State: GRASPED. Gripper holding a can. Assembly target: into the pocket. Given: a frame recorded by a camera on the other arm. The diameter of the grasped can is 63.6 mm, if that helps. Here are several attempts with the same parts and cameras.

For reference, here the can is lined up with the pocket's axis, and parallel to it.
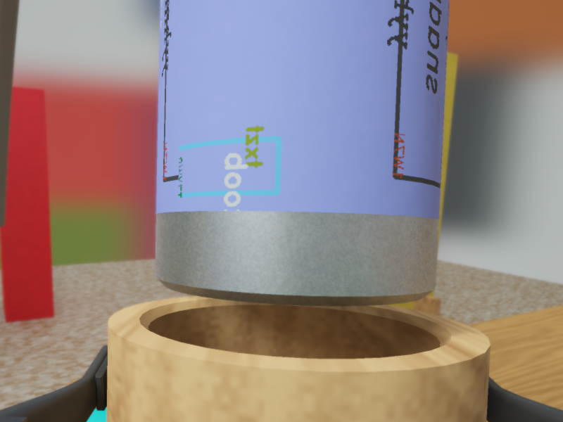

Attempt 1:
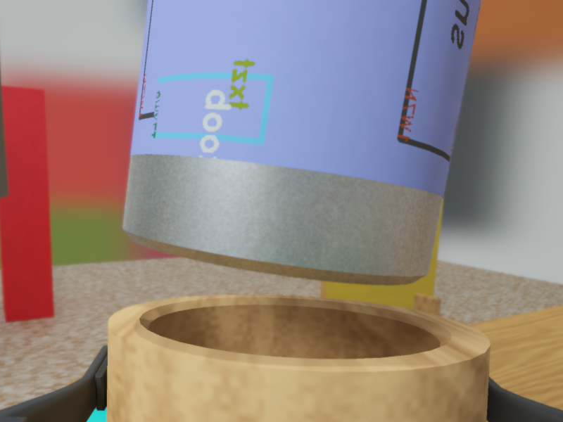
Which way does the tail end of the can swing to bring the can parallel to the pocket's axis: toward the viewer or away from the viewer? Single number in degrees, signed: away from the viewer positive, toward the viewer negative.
+3
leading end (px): (269, 254)
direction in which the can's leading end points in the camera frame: [-0.14, 0.98, 0.11]

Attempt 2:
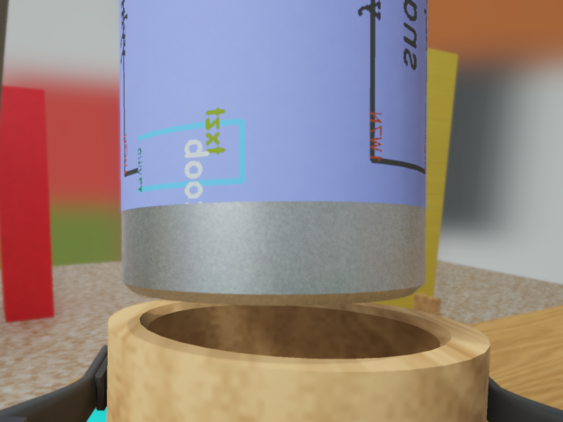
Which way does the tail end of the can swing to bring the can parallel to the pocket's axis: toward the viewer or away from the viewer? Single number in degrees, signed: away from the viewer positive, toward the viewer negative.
-1
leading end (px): (268, 286)
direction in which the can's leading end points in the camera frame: [0.00, 1.00, 0.03]

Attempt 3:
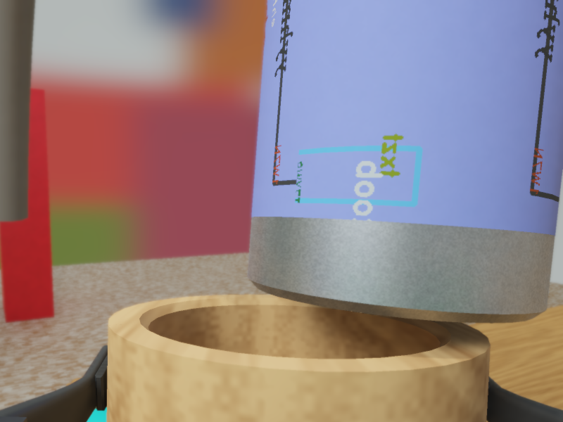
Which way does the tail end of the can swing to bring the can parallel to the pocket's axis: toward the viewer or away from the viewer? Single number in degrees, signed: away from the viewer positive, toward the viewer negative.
0
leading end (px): (381, 295)
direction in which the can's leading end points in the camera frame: [-0.07, 1.00, 0.06]

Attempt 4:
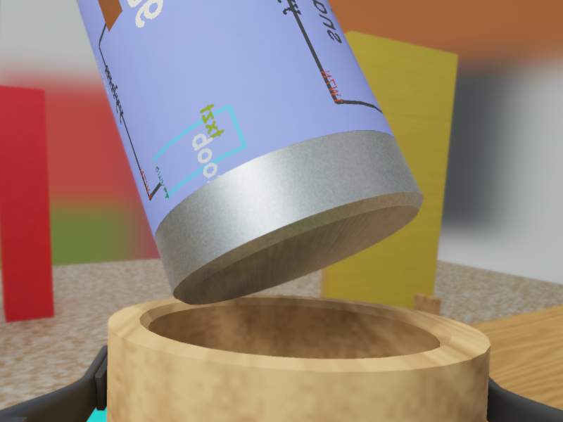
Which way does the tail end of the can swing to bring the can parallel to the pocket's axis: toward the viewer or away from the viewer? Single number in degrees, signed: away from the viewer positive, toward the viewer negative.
-13
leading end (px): (298, 261)
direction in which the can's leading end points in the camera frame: [0.33, 0.91, -0.23]

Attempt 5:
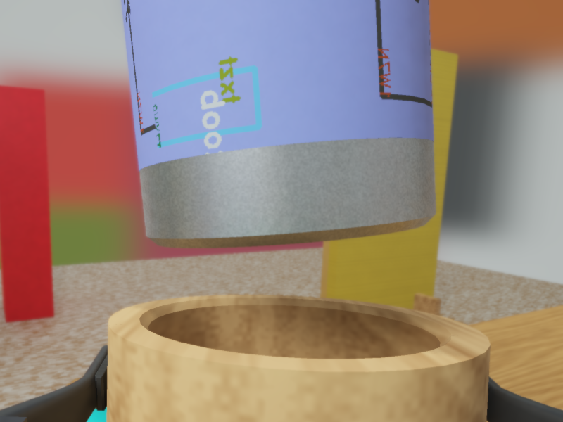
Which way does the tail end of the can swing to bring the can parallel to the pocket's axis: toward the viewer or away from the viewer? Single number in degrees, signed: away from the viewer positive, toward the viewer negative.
+5
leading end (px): (285, 231)
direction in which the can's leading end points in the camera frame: [0.09, 0.99, 0.11]

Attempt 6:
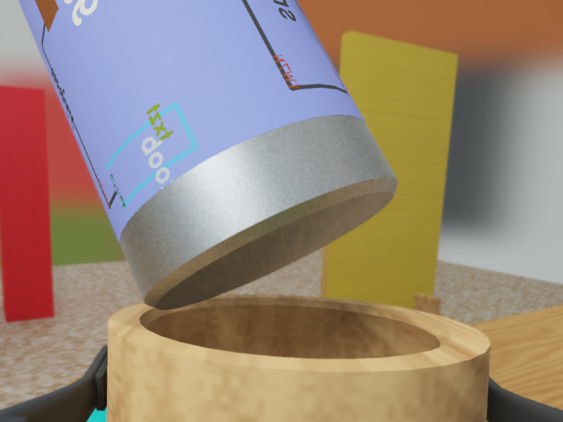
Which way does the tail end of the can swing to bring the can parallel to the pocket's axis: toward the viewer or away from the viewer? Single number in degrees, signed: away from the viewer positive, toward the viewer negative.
-11
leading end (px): (273, 256)
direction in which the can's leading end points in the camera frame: [0.41, 0.89, -0.19]

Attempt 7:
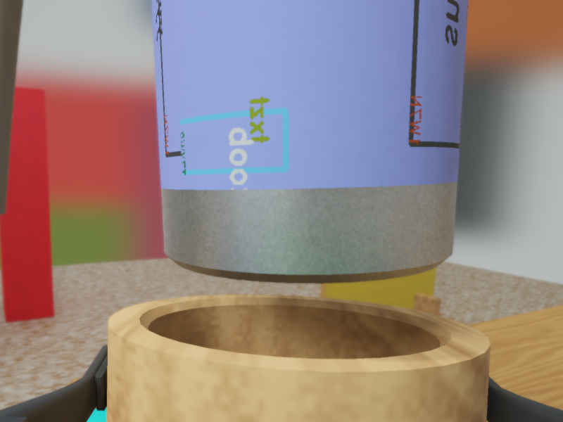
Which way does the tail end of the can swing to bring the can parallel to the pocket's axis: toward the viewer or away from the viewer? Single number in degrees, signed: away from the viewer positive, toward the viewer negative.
+8
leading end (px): (301, 253)
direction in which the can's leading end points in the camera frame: [0.03, 0.98, 0.17]
